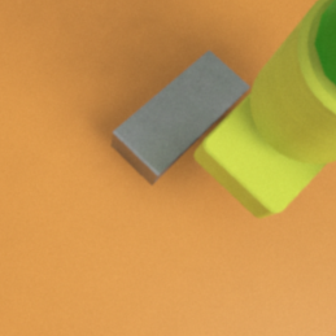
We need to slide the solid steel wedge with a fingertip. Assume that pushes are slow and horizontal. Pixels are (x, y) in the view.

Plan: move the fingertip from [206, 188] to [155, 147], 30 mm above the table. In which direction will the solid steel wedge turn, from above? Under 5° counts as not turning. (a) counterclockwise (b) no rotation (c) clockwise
c
